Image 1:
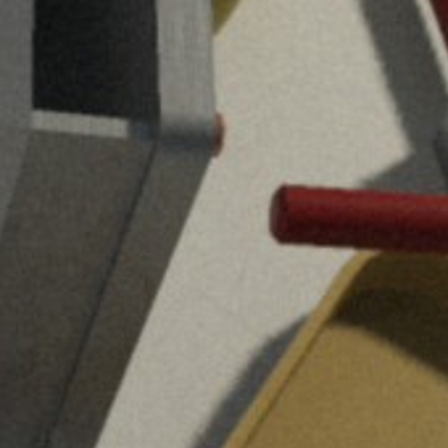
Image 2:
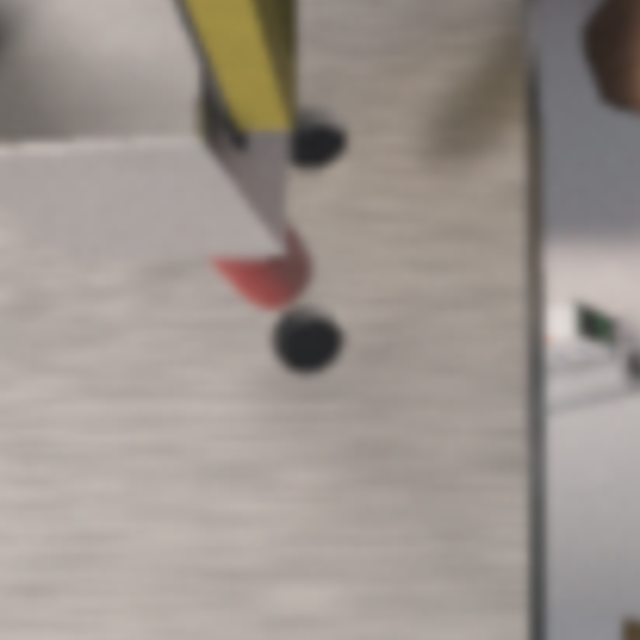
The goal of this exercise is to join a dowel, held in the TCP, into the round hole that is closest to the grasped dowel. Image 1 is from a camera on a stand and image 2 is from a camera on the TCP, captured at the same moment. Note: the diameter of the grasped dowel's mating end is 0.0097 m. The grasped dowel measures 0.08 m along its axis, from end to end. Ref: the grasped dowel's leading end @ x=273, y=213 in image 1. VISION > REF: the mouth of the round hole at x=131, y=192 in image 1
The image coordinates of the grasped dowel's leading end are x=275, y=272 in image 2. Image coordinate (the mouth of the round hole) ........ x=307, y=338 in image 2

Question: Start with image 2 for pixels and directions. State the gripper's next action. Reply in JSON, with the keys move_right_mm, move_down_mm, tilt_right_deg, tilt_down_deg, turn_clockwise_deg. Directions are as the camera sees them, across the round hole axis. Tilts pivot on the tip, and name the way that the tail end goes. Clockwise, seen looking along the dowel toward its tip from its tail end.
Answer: {"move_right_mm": 0.2, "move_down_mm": 2.2, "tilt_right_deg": 0, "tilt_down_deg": -3, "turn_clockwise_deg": 0}
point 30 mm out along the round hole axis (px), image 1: x=319, y=211
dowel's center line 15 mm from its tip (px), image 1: x=367, y=220
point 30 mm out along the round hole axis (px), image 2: x=265, y=273
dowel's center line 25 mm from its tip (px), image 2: x=230, y=216
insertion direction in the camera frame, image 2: [0.07, 0.19, 0.98]
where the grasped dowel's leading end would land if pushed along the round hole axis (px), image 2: x=306, y=322
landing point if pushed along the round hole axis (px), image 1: x=128, y=198
